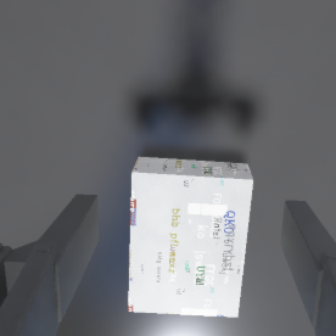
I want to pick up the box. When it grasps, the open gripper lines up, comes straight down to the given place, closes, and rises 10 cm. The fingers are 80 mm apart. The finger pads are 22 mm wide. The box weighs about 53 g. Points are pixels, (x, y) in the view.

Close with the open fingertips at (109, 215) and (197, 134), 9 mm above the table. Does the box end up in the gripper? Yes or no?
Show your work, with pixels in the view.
Way in: clear.
The fingers overlap it by 21 mm from their tips.
They meet a corner or a slope.
That's too steep for friction to hold.
Answer: No
